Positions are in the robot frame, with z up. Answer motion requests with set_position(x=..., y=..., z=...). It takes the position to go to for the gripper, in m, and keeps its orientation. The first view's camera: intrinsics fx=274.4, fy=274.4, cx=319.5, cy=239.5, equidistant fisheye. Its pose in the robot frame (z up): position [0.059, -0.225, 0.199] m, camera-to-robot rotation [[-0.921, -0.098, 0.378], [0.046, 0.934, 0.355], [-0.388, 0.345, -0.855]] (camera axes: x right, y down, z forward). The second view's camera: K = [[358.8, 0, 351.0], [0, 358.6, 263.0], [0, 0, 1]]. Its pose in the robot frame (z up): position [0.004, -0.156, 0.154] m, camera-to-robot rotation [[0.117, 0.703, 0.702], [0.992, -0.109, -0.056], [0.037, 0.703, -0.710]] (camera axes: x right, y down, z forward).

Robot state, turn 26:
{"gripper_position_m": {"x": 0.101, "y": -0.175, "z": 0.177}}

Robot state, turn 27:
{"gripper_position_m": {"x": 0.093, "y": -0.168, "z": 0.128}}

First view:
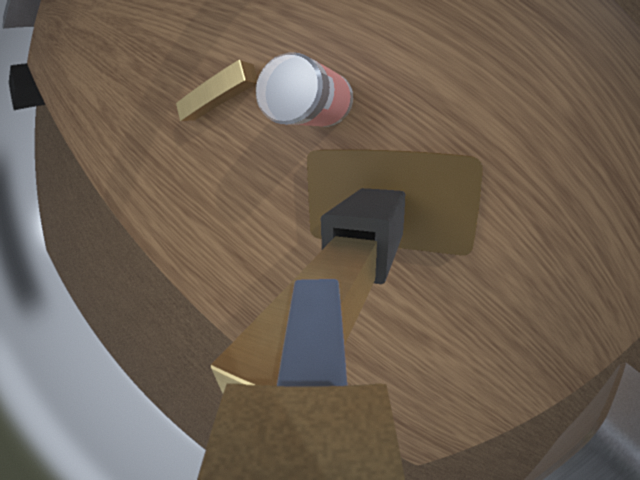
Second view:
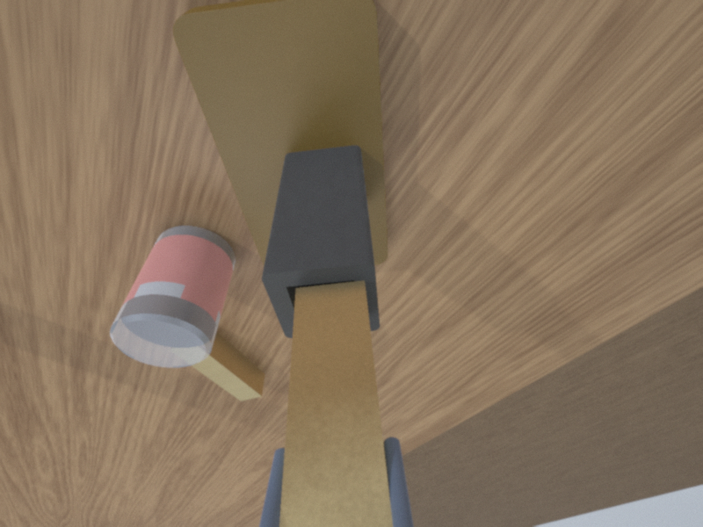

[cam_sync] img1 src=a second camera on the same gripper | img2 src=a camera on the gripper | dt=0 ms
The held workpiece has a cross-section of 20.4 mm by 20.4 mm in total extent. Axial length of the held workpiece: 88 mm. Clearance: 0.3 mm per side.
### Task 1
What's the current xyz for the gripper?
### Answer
{"x": 0.093, "y": -0.168, "z": 0.128}
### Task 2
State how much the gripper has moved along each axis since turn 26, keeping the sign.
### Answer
{"x": -0.008, "y": 0.007, "z": -0.049}
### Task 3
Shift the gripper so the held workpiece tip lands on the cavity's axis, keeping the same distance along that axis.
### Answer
set_position(x=0.095, y=-0.171, z=0.128)
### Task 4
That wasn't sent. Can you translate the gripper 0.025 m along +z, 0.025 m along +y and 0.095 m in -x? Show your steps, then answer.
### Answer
Now at {"x": 0.093, "y": -0.168, "z": 0.128}
Move by {"x": -0.095, "y": 0.025, "z": 0.025}
x: 0.093 - 0.095 = -0.002
y: -0.168 + 0.025 = -0.143
z: 0.128 + 0.025 = 0.153
=> set_position(x=-0.002, y=-0.143, z=0.153)
